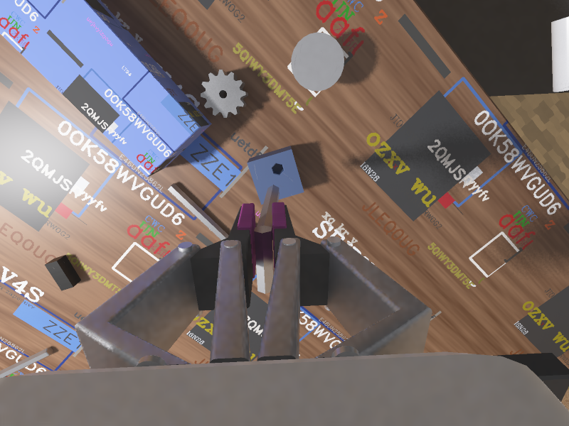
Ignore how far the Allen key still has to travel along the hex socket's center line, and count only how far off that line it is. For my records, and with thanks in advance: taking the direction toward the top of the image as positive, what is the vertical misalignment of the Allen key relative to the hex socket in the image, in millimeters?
-7.4 mm

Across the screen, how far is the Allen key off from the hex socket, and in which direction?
2.8 mm to the left

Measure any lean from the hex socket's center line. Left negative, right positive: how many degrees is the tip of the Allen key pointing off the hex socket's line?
3°

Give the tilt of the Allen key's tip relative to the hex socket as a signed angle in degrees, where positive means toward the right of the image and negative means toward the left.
+3°

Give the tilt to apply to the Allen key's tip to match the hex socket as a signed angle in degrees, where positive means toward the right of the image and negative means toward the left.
-3°

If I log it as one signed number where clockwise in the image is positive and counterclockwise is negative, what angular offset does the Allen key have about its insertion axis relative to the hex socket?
15°
